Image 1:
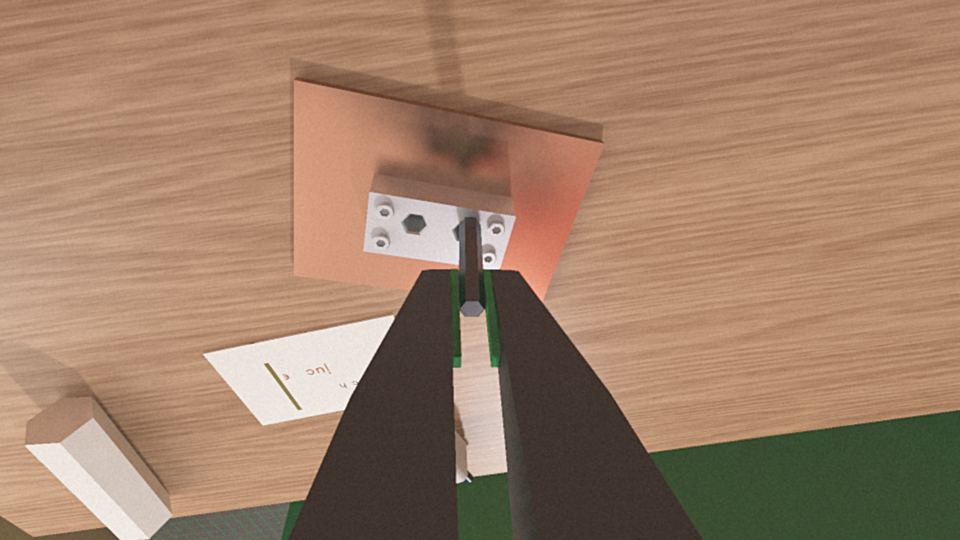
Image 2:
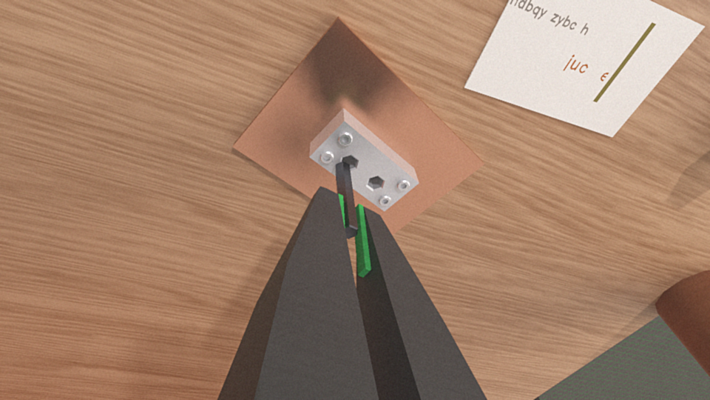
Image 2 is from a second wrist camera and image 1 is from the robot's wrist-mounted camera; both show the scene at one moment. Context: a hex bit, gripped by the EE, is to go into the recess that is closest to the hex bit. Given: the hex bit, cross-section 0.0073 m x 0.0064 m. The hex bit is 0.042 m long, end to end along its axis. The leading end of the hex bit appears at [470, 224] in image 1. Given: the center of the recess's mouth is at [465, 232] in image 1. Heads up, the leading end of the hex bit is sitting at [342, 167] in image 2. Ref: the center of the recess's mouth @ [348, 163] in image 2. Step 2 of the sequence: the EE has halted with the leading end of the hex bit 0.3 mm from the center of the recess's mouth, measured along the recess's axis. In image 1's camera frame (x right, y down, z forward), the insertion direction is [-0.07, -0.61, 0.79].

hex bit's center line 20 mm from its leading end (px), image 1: [470, 259]
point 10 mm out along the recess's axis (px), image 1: [466, 249]
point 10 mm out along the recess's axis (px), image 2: [350, 175]
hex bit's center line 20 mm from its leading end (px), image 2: [345, 194]
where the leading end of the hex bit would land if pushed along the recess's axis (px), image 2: [342, 166]
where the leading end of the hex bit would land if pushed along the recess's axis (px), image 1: [470, 224]
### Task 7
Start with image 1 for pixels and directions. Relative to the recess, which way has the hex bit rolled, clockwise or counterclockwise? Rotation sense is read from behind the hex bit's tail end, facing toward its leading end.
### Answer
counterclockwise
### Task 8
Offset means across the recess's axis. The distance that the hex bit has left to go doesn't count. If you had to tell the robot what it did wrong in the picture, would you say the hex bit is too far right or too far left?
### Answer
I'd say it's too far right.
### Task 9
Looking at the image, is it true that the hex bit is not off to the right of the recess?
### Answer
No
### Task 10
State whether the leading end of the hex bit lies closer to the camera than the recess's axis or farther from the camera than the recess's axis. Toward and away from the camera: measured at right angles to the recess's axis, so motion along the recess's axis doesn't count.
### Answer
closer
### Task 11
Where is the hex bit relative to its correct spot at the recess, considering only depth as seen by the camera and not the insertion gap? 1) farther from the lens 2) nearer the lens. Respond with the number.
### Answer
2
